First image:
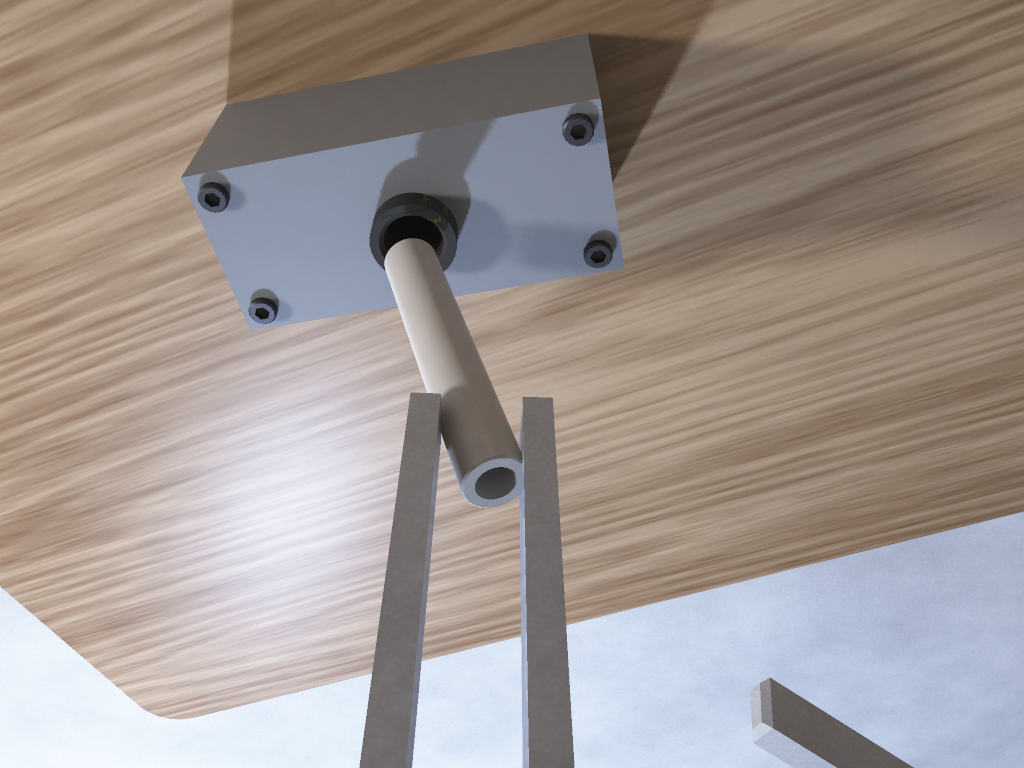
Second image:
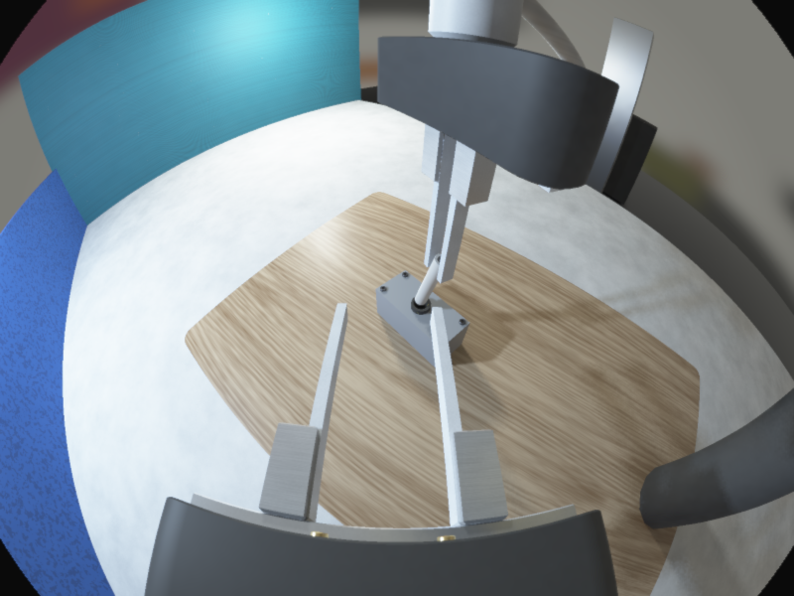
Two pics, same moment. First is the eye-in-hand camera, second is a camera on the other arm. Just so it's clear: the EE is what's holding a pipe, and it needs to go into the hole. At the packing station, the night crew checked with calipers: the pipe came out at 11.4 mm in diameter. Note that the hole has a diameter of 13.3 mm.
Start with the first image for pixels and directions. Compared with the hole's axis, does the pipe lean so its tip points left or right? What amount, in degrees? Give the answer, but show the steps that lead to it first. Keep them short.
Tip at [410, 261]
50 mm back along its center line: [465, 403]
If it were straight, that would be at [386, 410]
The difference has a component of 76.9 px right
At about 5.71 px/mm, that's 76.9 / 5.71 = 13.5 mm
Its tail end leans asin(13.5 / 50) = 16° that way, so its tip points left
Answer: left, 16°
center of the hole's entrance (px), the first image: [413, 244]
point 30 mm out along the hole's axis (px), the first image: [400, 321]
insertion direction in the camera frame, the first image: [0.00, -0.62, 0.78]
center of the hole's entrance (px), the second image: [421, 303]
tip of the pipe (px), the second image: [420, 299]
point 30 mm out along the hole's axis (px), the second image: [423, 282]
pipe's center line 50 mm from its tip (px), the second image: [434, 273]
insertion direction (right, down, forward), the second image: [-0.02, 0.62, 0.79]
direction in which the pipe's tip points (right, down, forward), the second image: [-0.15, 0.40, 0.90]
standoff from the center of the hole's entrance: 6.1 mm
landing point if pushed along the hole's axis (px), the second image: [420, 303]
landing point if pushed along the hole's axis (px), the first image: [412, 247]
